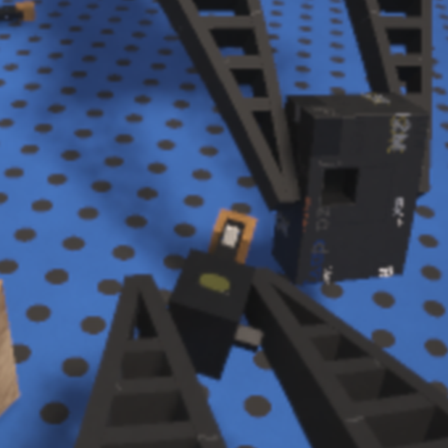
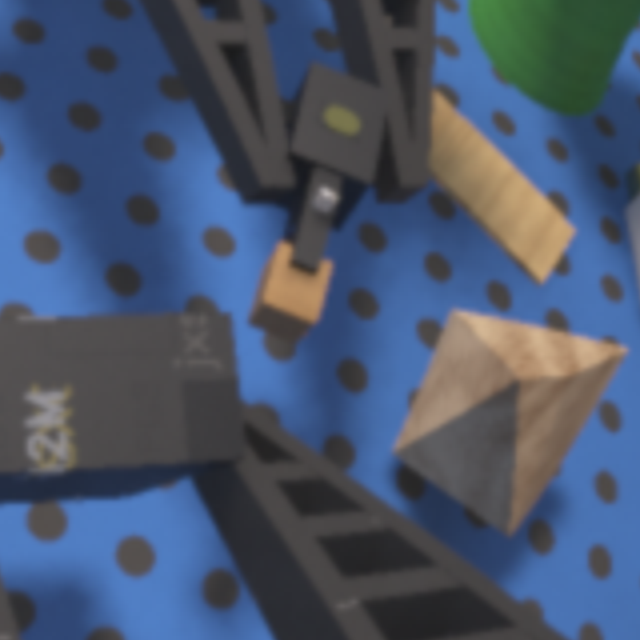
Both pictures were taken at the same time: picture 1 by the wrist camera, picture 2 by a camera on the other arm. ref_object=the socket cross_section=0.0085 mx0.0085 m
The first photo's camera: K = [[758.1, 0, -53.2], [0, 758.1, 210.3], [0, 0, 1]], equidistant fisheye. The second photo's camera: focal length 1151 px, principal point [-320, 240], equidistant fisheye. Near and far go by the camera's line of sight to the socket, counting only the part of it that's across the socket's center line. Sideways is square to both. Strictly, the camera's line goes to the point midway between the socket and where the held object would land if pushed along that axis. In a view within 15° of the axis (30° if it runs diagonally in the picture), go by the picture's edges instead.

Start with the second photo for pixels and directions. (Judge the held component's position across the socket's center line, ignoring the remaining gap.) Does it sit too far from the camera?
Yes.

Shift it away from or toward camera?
Toward

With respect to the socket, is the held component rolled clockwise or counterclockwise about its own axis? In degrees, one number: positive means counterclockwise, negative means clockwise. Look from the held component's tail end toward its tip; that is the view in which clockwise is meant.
-8

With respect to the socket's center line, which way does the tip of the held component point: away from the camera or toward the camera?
Toward

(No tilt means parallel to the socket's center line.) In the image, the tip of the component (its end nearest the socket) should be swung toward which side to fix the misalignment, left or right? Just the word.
right

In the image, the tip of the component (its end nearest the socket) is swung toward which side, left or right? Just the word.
left

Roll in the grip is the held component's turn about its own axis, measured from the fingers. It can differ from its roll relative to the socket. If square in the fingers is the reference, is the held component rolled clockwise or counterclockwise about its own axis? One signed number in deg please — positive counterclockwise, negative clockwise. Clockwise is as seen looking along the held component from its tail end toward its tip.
-5
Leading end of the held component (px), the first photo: [235, 228]
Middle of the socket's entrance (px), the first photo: [340, 187]
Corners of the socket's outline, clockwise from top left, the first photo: [325, 169], [359, 168], [354, 203], [321, 206]
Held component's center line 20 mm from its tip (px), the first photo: [216, 282]
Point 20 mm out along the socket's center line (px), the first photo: [381, 226]
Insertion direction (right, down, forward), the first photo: [0.03, -0.41, 0.91]
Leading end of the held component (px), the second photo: [280, 324]
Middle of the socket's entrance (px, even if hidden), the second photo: [117, 347]
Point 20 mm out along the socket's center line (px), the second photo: [100, 189]
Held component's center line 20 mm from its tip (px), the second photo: [313, 201]
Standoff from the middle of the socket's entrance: 3.6 mm
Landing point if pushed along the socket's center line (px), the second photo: [283, 351]
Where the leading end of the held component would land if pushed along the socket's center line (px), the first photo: [230, 220]

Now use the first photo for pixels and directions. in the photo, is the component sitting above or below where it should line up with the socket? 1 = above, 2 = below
2

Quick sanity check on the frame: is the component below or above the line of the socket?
Below
